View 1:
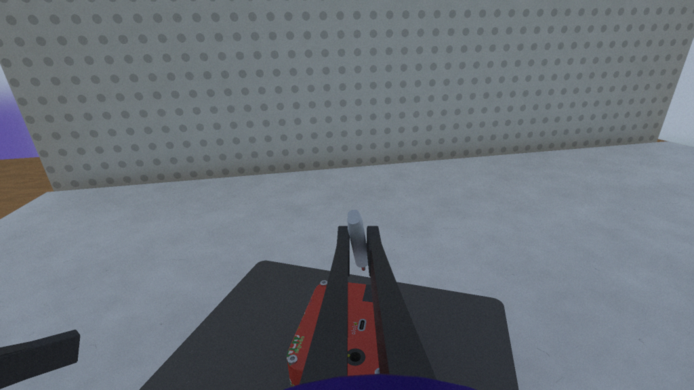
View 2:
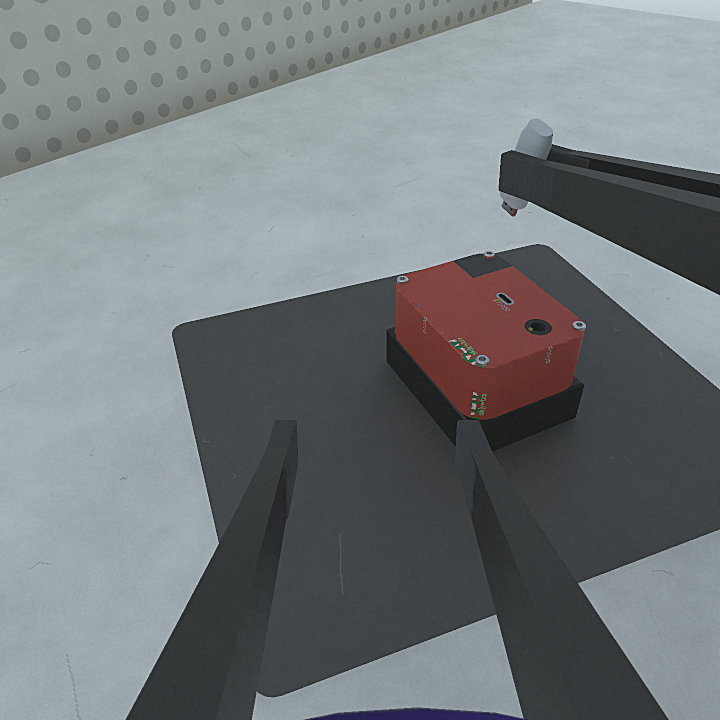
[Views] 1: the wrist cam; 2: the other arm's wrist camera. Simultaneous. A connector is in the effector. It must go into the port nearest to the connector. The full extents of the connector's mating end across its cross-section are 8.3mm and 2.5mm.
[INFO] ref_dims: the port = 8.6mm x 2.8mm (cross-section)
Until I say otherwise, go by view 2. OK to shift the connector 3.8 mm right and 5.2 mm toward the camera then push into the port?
No. Swing the connector's top 10° left and 18° away from the camera, pivoting on its leading end. Turn it 11° clockwise, as seen from its top. Then make that move, and guide it straight in.
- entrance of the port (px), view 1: (362, 324)
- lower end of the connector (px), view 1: (363, 265)
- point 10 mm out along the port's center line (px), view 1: (361, 313)
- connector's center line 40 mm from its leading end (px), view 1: (354, 222)
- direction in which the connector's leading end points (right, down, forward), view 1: [0.15, 0.72, 0.68]
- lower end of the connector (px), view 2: (508, 210)
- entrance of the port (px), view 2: (505, 298)
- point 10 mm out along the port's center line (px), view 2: (507, 280)
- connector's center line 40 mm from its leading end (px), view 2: (537, 137)
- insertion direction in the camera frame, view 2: [0.03, 0.77, 0.64]
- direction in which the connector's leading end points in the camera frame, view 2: [-0.07, 0.50, 0.86]
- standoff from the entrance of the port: 42.7 mm
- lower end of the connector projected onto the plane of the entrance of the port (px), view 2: (497, 291)
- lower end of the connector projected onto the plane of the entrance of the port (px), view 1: (364, 317)
